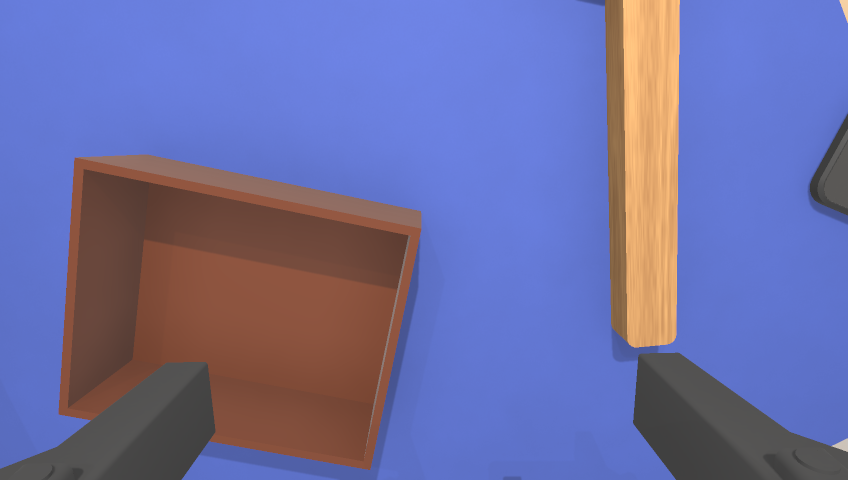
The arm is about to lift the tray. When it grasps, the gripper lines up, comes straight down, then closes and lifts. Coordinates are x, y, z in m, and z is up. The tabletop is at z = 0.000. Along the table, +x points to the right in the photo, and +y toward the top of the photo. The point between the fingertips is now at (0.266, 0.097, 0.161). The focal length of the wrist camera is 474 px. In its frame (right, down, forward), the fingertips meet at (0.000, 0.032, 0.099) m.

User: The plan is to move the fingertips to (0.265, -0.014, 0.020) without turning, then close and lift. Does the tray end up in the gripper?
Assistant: No.

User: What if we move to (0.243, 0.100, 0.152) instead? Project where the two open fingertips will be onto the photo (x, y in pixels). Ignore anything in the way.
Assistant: (126, 368) and (517, 360)

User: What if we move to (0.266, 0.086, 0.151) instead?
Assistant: (235, 416) and (611, 408)

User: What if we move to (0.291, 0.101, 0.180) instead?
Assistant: (307, 437) and (828, 426)
